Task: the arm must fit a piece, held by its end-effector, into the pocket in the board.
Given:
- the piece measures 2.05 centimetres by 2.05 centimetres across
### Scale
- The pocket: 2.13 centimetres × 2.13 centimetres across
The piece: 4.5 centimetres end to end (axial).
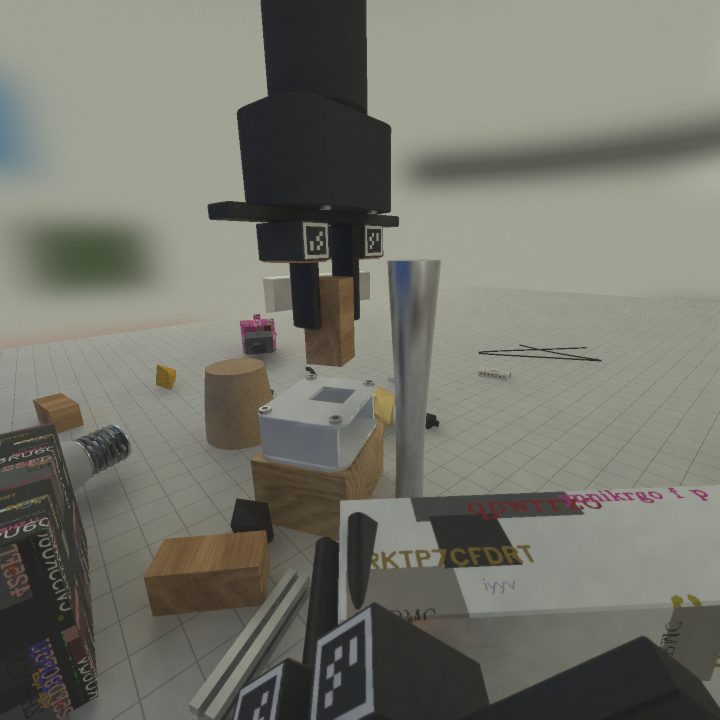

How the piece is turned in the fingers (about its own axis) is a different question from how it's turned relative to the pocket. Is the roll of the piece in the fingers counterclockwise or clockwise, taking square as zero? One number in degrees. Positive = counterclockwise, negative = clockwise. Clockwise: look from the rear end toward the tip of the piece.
19

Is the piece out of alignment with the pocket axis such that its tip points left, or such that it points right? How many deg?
0°

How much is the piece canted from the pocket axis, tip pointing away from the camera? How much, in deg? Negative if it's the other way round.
0
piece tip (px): [331, 360]
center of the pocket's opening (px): [332, 394]
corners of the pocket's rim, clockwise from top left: [307, 399], [323, 386], [356, 389], [342, 403]
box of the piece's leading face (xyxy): [306, 354, 354, 367]
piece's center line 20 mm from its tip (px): [329, 325]
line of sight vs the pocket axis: 68°
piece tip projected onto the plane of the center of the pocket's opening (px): [332, 394]
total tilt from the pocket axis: 0°
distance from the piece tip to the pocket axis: 0 mm
